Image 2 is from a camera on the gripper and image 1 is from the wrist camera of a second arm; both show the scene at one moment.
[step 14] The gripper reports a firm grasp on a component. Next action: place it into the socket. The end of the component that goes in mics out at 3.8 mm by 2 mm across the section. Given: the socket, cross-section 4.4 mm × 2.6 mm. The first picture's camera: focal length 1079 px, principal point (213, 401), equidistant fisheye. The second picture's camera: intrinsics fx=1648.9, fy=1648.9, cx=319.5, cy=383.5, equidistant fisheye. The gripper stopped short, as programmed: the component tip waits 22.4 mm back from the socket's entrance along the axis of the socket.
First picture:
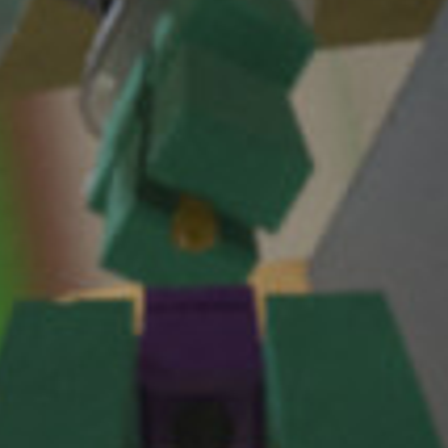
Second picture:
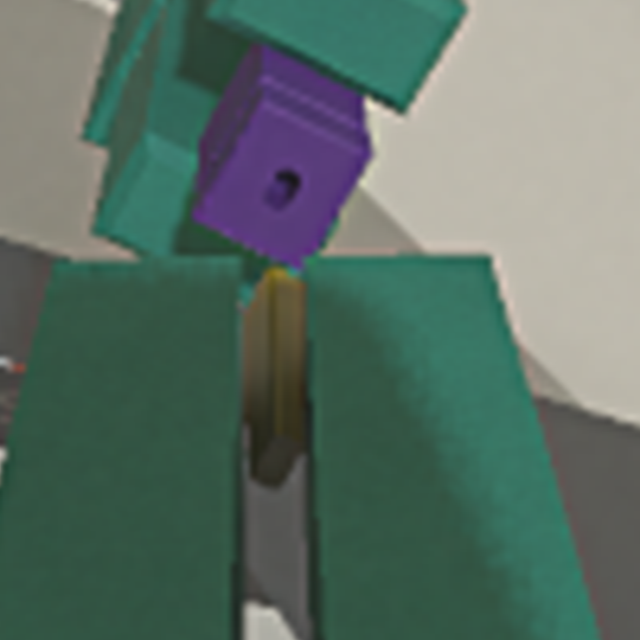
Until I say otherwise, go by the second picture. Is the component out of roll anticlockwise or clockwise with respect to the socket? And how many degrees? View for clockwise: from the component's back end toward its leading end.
Can't tell exactly from this view: probably between 22 degrees clockwise and 13 degrees anticlockwise. I'd look again from closer, or from another side.

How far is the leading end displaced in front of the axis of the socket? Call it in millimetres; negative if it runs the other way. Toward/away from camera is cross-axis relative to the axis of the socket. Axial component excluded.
+1.5

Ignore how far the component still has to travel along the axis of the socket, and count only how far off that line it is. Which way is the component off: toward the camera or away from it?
Toward the camera, 1.5 mm.

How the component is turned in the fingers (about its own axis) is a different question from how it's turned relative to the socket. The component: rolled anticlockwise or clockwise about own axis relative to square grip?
clockwise

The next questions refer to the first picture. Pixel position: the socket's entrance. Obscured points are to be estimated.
(200, 327)

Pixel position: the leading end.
(193, 247)

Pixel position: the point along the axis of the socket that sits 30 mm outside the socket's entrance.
(198, 239)

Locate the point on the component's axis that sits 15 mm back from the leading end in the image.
(195, 213)

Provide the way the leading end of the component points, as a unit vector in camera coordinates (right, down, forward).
[-0.01, 0.48, -0.88]

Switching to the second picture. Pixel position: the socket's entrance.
(282, 189)

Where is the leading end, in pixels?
(270, 281)

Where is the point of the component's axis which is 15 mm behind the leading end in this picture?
(274, 379)

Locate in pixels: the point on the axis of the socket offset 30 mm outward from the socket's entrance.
(287, 342)

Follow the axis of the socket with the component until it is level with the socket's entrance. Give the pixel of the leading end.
(269, 175)

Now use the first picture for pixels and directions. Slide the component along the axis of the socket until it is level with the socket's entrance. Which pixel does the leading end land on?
(194, 314)

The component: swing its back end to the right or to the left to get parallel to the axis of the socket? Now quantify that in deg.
2 degrees left
